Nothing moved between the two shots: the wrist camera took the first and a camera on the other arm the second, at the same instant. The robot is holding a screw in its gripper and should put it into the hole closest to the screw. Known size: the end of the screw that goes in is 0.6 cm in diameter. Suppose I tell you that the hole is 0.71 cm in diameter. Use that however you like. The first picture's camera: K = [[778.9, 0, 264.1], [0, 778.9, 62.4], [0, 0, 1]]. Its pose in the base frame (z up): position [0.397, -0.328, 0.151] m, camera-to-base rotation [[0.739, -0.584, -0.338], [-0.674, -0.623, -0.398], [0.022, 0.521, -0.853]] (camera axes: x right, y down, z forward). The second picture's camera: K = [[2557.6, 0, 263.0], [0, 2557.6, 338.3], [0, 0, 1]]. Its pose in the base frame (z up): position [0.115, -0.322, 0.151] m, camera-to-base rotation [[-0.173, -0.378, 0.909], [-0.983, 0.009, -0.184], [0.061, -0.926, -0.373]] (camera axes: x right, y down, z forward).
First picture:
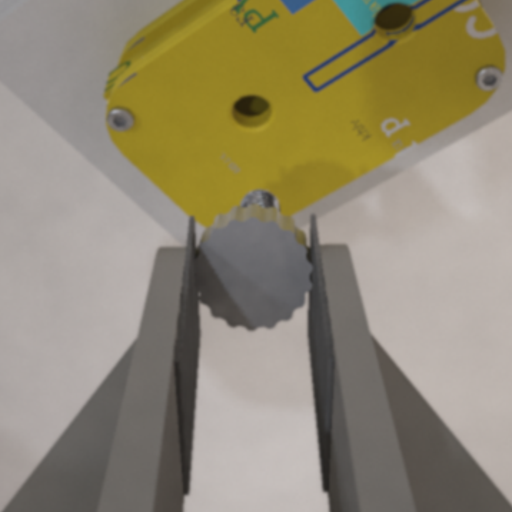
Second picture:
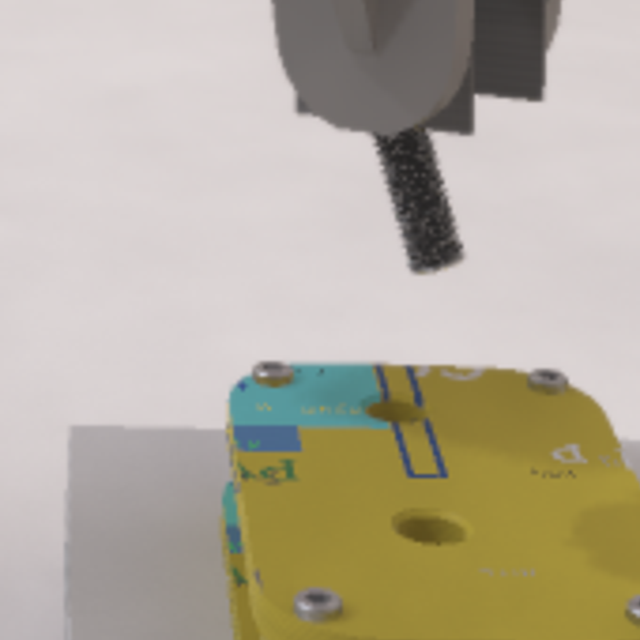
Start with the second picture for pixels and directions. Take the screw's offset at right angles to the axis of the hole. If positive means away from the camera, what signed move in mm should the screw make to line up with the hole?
-2.1 mm
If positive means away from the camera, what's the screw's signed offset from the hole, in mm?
+2.1 mm
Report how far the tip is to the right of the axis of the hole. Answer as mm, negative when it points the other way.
-1.9
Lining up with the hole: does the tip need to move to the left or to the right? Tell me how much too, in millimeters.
right, 1.9 mm
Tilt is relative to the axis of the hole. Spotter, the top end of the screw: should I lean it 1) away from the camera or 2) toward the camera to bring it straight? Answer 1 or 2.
2
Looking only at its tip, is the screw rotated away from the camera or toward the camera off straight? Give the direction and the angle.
Toward the camera, 7°
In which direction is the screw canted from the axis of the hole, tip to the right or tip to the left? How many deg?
right, 21 degrees
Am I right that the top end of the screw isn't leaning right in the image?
Yes
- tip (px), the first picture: (260, 207)
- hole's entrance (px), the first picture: (251, 113)
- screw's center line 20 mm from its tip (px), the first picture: (253, 266)
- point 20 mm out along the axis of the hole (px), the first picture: (252, 187)
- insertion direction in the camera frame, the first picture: [-0.02, -0.52, 0.85]
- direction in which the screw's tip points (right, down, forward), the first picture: [0.04, -0.17, 0.98]
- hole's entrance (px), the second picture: (432, 526)
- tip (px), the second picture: (438, 265)
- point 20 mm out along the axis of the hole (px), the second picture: (449, 346)
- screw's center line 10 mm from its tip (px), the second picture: (411, 170)
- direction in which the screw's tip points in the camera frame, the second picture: [0.28, 0.94, 0.22]
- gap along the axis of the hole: 27.6 mm
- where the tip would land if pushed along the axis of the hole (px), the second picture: (414, 515)
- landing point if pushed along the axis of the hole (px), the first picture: (257, 101)
